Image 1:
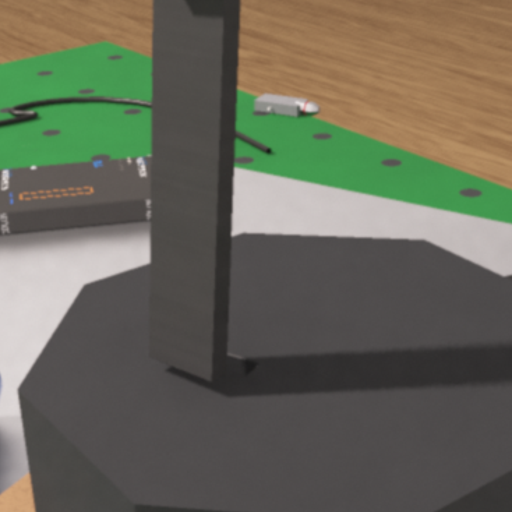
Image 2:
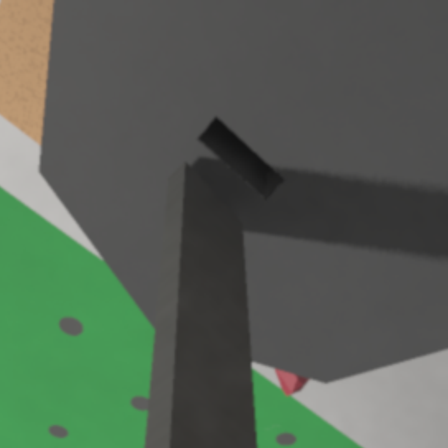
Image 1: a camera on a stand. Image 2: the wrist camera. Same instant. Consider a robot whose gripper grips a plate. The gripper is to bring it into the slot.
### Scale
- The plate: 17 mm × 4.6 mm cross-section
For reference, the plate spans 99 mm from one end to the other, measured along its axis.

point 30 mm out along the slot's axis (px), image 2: [231, 254]
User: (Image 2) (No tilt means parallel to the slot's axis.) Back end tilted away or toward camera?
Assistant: toward
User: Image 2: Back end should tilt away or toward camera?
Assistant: away
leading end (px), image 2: [206, 200]
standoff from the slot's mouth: 3 mm
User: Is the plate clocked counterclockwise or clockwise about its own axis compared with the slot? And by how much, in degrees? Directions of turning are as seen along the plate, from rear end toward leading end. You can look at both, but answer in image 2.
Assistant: 7° clockwise
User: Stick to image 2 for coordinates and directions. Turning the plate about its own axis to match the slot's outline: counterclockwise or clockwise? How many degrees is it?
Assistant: 7° counterclockwise
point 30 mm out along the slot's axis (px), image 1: [210, 228]
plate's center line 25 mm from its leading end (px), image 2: [206, 267]
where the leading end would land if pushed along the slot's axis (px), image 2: [207, 192]
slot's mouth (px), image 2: [242, 159]
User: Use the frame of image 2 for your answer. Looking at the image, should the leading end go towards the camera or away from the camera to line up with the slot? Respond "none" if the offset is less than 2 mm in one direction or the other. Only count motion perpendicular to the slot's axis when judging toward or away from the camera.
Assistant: towards
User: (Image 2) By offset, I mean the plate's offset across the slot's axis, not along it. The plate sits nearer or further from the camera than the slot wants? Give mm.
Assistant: Further, 8 mm.
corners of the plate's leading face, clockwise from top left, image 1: [148, 357], [164, 350], [226, 375], [211, 382]
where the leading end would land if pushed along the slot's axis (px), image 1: [188, 378]
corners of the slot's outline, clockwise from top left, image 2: [216, 116], [284, 179], [265, 198], [198, 139]
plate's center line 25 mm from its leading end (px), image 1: [189, 250]
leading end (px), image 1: [187, 366]
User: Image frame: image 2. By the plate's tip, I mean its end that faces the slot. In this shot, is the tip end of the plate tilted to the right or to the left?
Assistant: It's tilted to the left.
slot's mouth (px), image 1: [216, 358]
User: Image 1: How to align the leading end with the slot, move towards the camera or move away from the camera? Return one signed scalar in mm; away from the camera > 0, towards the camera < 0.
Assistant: 7
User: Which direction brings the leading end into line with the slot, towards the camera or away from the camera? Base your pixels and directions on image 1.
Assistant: away
